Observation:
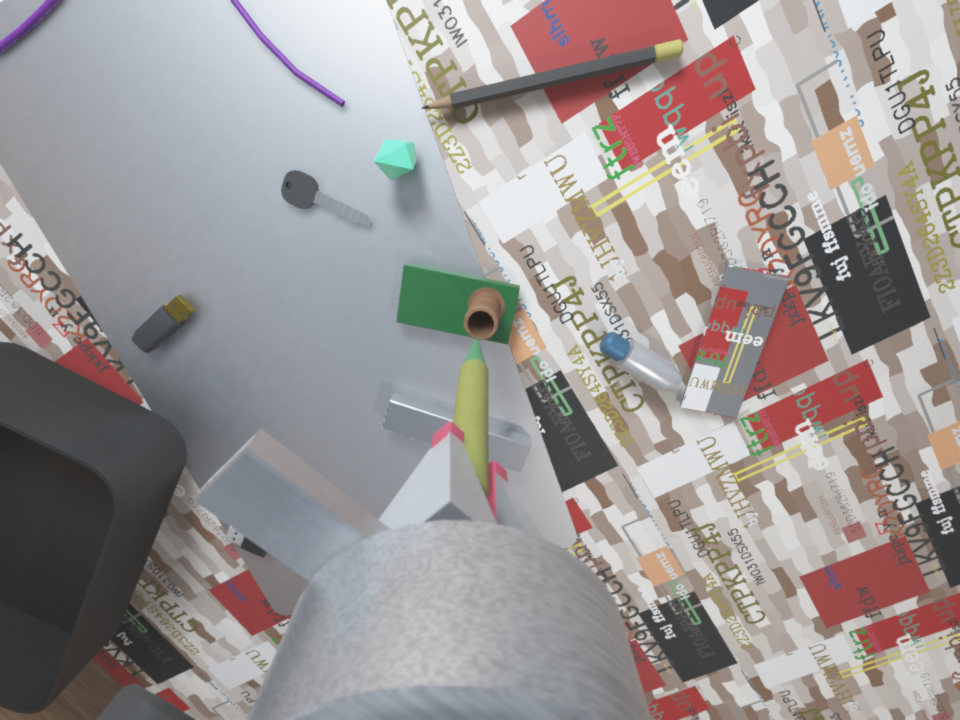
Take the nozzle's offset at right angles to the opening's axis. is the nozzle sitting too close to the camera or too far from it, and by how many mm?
too far from the camera, 8.9 mm
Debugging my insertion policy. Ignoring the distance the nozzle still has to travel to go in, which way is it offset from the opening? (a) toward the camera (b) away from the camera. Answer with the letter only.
b
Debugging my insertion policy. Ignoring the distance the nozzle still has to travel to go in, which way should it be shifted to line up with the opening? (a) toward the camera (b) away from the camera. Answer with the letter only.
a
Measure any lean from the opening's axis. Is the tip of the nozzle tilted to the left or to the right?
The tip is tilted to the left.
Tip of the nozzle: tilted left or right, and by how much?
Left by 5°
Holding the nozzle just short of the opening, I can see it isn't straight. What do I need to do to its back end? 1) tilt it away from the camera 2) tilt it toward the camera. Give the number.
2
